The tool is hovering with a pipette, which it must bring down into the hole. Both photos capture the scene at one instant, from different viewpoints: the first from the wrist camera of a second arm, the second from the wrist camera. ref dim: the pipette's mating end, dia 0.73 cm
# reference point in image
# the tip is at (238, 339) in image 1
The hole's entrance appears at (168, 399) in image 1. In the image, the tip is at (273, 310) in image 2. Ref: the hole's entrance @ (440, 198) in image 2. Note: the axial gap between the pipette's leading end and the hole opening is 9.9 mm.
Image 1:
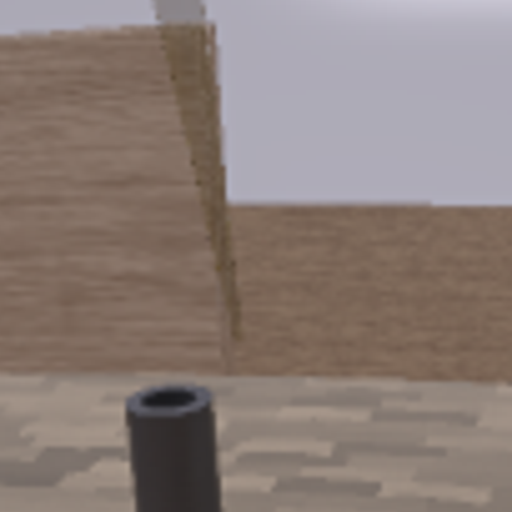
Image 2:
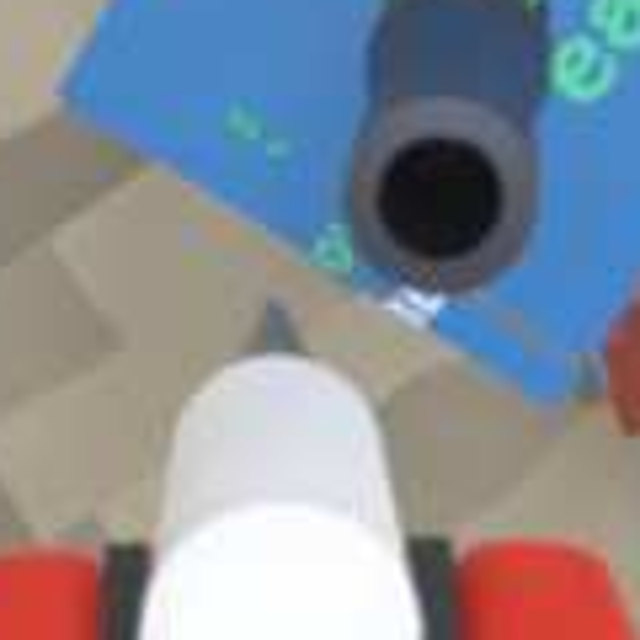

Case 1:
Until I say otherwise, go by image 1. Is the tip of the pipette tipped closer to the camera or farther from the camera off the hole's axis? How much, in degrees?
1° closer
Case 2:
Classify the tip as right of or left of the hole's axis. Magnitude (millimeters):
10.8 mm right
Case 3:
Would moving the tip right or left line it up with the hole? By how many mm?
10.8 mm left
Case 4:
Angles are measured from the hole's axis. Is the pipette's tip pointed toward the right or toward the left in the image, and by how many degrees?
Toward the right, 6°
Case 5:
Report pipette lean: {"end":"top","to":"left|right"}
{"end":"top","to":"left"}
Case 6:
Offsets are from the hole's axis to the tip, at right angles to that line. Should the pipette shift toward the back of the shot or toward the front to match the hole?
Toward the back
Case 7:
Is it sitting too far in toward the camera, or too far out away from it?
Too far in toward the camera
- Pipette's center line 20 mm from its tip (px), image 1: (214, 204)
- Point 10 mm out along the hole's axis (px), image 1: (163, 335)
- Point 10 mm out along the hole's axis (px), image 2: (436, 224)
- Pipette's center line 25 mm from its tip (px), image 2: (274, 366)
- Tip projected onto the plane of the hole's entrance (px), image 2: (284, 280)
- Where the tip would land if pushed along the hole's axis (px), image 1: (243, 404)
